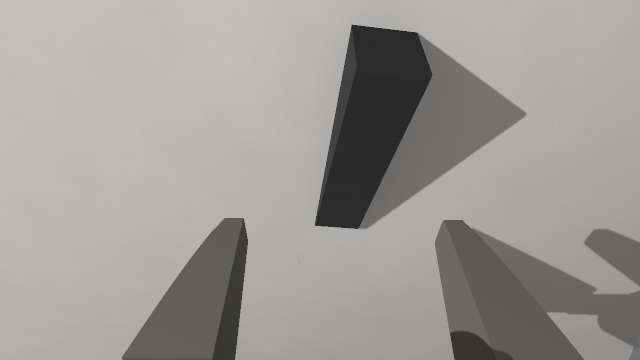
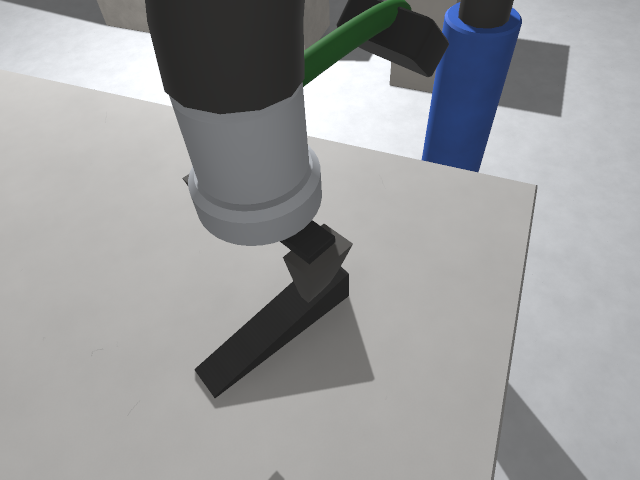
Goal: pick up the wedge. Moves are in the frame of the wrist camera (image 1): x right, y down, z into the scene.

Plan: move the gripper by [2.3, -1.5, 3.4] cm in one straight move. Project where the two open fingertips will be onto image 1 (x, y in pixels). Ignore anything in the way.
[313, 183] and [469, 185]

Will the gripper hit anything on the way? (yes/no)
no

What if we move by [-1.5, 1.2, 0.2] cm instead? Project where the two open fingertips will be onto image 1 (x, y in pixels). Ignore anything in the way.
[204, 263] and [394, 264]

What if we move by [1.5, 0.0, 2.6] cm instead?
[295, 221] and [458, 223]
